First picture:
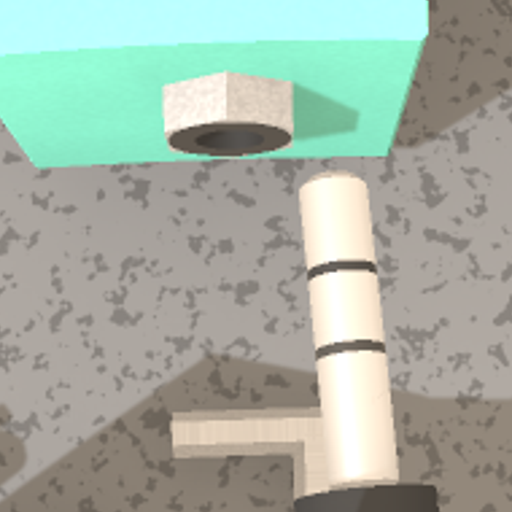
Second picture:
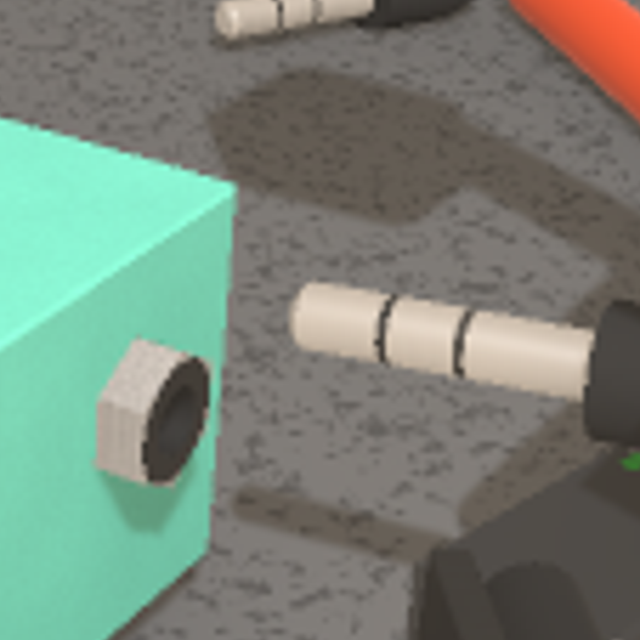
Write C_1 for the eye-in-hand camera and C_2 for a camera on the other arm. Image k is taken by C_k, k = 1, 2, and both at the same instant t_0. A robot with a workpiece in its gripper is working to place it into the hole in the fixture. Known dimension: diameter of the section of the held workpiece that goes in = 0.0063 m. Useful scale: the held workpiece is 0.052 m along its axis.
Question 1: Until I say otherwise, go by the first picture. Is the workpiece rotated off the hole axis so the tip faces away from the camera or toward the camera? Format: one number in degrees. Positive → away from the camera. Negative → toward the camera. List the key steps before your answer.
If it were straight, the workpiece would be seen about 76° from end-on
It's seen about 70° from end-on
Its rear end leans 76 - 70 = 6° toward the camera, so its tip points away from the camera
Final answer: 6
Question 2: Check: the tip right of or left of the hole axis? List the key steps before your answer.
Tip at (331, 179), hole at (229, 139)
Gap along the axis ≈ 6.9 mm
Pushed straight in, it lands at (329, 109)
Its miss has a component of 100.6 px right
Scale that way ≈ 10.3 px/mm
Offset = 100.6 / 10.3 = 9.8 mm
Final answer: right
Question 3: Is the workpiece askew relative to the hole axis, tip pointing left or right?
left
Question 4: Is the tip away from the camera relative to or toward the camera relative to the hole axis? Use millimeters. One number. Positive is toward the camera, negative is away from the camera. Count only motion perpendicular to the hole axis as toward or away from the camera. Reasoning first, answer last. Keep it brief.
The first picture: tip at (331, 179), hole at (229, 139)
The second picture: tip at (298, 313), hole at (176, 421)
Let g be the gap along the axis, d the offset away from the first picture's camera, and s the offset to the right in the first picture
s ≈ 9.8 mm
In the first picture it looks 3.9 mm out along the axis: 0.96 g + 0.28 d - 0.01 s = 3.9
In the second picture it looks -13.3 mm across the axis (down is positive): 0.84 d - 0.54 s = -13.3
Solving: g = 6.9 mm, d = -9.5 mm
Final answer: 9.5
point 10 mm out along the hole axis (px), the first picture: (231, 234)
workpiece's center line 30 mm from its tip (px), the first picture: (365, 494)
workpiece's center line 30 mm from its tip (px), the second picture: (605, 369)
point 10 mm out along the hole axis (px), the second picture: (270, 453)
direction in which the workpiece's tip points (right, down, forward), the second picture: [-0.85, -0.22, 0.49]
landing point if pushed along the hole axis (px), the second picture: (234, 292)
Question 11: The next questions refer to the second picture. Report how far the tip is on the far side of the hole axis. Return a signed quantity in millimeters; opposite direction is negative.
3.4
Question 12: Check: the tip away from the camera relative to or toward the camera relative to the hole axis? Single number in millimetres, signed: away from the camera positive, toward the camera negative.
3.4
